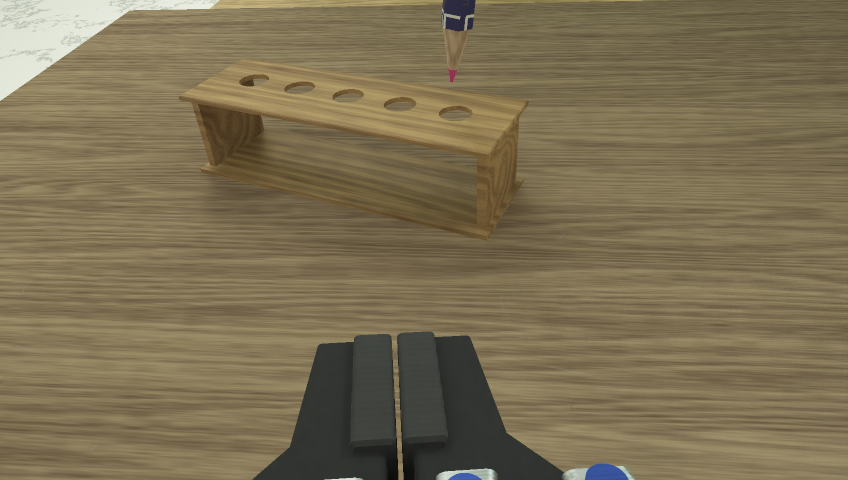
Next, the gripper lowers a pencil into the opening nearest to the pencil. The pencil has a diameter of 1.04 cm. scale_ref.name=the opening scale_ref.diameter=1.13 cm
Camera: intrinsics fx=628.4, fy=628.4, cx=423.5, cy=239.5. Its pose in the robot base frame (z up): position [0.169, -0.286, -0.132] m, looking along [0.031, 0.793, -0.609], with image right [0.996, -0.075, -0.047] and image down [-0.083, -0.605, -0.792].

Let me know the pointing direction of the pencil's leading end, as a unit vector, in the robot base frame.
[-0.11, 0.01, -0.99]

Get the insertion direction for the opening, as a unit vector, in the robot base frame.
[0.00, 0.00, -1.00]

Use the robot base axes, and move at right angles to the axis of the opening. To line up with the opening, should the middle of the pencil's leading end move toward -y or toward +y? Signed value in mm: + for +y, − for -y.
-1

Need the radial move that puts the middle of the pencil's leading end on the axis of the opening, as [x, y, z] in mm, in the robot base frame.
[1.0, -1.0, 0.0]

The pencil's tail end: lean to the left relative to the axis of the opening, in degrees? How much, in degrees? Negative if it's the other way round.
-6

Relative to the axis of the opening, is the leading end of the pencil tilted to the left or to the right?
left

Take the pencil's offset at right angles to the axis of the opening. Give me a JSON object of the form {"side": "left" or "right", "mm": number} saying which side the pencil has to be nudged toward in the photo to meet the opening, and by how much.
{"side": "right", "mm": 1}

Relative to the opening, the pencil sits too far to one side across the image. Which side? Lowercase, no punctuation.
left

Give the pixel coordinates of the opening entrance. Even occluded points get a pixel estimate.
[455, 113]

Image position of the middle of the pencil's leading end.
[451, 81]

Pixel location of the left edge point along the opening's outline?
[438, 113]

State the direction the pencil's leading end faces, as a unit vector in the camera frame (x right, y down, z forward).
[-0.06, 0.79, 0.61]

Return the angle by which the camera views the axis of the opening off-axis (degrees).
64°

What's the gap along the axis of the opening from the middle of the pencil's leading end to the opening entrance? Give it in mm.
11 mm

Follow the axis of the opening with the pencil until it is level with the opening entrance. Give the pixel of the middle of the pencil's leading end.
[452, 112]
